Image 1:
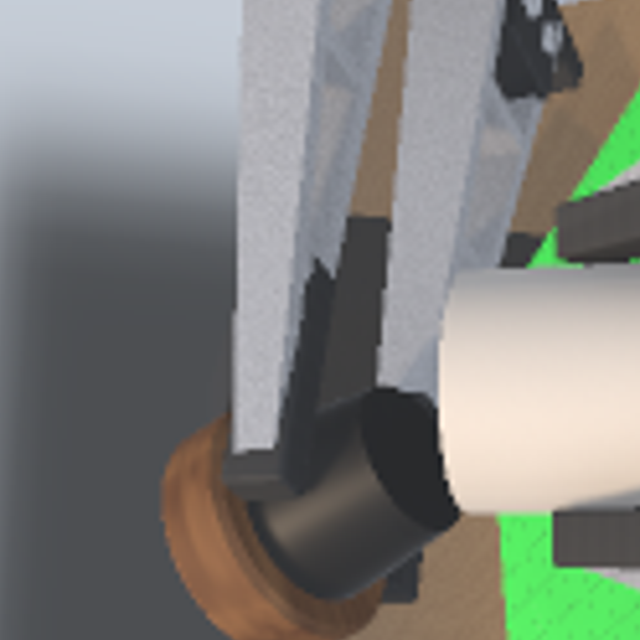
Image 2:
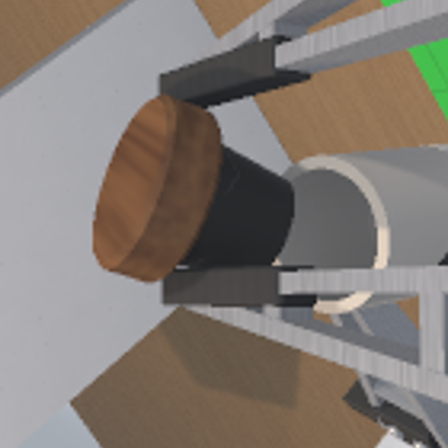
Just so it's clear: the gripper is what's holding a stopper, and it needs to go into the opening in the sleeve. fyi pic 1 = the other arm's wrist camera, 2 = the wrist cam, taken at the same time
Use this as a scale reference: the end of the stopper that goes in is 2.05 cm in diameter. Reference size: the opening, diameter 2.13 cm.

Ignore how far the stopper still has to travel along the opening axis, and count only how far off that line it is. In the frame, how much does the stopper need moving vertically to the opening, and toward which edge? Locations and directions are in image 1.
6.8 mm, toward the top edge

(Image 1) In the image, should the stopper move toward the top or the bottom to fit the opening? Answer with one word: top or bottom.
top

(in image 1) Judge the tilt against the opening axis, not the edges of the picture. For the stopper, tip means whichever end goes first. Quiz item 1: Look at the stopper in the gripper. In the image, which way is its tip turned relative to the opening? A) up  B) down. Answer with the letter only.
A

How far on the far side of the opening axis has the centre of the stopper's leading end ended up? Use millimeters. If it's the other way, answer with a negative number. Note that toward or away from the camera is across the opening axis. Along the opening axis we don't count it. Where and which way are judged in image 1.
-0.9

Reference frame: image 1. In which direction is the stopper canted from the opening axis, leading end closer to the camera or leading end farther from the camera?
Closer

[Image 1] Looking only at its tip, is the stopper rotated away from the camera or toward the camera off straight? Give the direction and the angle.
Toward the camera, 16.4°
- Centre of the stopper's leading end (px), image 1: (413, 457)
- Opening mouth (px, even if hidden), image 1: (468, 392)
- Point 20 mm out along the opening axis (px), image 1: (290, 395)
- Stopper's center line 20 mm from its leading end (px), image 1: (277, 530)
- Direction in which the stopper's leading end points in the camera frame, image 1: [0.73, -0.40, -0.55]
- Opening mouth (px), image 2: (322, 235)
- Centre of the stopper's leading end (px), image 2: (264, 228)
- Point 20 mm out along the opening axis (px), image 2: (227, 249)
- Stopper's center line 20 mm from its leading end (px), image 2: (153, 189)
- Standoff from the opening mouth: 5.8 mm
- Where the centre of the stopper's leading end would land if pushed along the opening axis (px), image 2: (290, 224)
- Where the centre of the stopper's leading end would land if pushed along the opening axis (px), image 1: (466, 456)
